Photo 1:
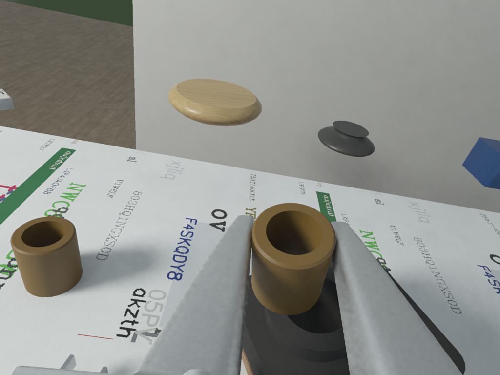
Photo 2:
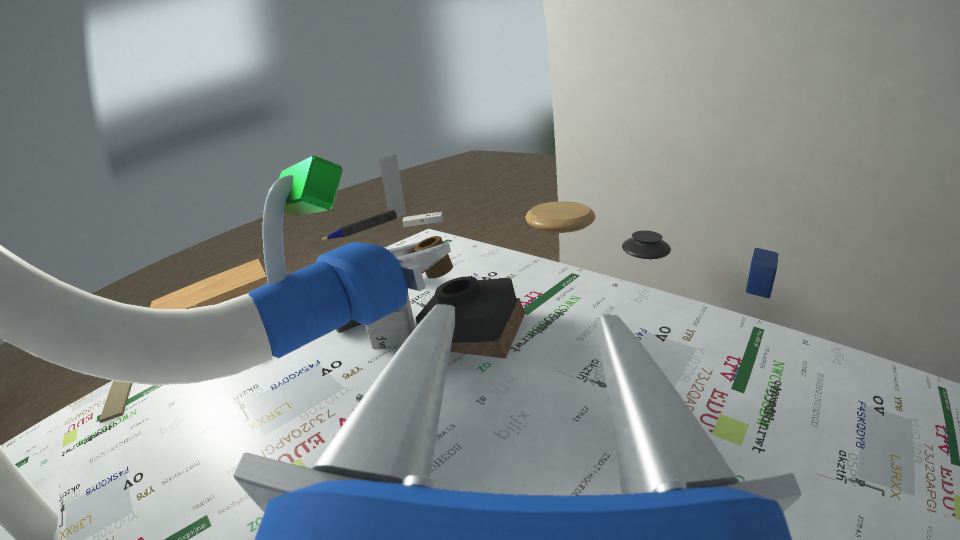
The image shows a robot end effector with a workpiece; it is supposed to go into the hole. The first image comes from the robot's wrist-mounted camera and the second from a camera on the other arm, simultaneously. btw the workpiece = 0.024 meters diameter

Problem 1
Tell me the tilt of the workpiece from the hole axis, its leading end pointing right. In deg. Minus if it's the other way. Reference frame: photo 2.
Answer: 5.5
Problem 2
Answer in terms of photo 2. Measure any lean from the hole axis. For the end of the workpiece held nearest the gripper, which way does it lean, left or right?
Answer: left
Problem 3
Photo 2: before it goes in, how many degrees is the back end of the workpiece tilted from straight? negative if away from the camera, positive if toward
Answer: +2.6°
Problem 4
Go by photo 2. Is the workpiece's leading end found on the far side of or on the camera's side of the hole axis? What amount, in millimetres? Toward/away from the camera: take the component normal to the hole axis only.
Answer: far side, 8.7 mm
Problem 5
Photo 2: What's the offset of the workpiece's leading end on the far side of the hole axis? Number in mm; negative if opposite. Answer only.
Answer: 8.7
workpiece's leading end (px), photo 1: (286,281)
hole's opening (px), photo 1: (315,301)
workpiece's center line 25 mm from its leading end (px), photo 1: (293,236)
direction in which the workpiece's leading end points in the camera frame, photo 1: [0.00, 0.71, 0.70]
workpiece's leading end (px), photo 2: (440,270)
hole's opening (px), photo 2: (456,286)
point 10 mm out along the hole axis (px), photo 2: (453,276)
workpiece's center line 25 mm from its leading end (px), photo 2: (428,245)
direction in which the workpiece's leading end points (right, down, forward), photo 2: [0.34, 0.84, 0.43]
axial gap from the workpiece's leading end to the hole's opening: 14.6 mm
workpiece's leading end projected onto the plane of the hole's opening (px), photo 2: (445,286)
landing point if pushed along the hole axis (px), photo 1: (282,305)
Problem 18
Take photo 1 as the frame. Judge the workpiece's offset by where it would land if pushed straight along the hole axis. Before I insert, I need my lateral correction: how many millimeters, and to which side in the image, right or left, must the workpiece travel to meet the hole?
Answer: 11.4 mm, right
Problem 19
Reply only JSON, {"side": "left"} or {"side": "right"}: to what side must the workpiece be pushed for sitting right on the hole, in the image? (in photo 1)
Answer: {"side": "right"}
